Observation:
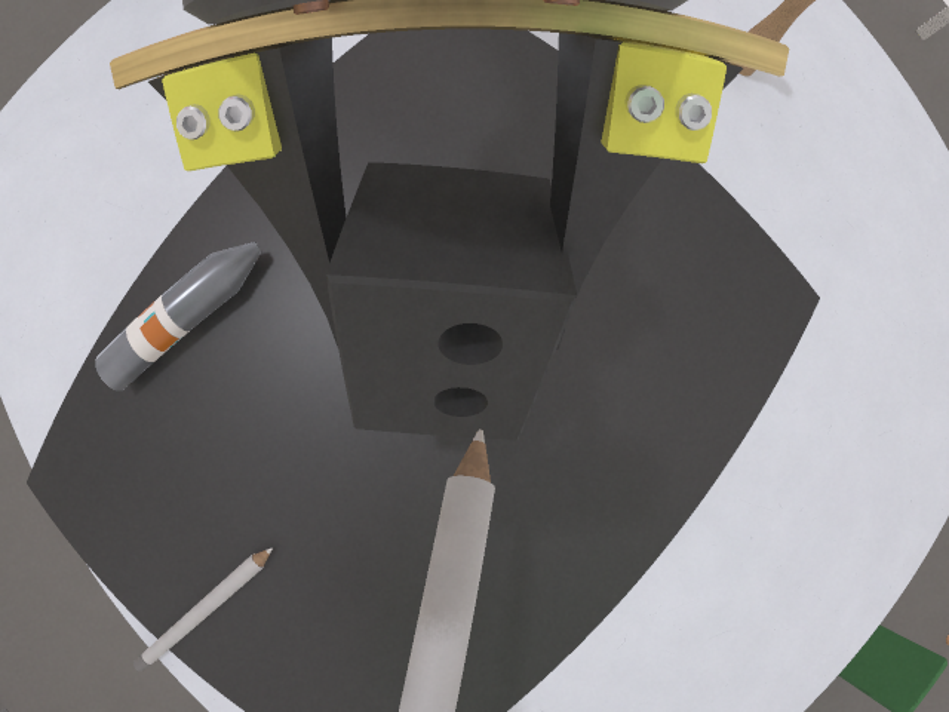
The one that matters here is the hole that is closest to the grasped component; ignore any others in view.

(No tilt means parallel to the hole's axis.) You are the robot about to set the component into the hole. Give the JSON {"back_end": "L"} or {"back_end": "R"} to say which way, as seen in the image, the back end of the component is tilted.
{"back_end": "L"}

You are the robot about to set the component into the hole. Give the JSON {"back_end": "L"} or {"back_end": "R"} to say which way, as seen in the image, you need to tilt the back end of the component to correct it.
{"back_end": "R"}

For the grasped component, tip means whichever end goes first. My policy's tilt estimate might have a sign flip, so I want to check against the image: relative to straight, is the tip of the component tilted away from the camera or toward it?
The tip is tilted toward the camera.

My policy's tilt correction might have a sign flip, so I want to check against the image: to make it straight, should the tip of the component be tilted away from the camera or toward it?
The tip should be tilted away from the camera.

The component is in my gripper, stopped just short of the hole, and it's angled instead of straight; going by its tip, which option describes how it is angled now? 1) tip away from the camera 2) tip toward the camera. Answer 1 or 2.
2

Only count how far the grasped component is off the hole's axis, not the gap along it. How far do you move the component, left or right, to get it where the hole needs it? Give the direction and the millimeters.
2 mm left

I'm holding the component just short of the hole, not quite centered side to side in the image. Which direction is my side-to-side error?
Rightward.

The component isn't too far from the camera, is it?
Yes, it is.

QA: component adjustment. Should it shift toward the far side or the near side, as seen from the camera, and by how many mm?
Near side, 5 mm

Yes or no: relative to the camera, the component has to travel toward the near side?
Yes
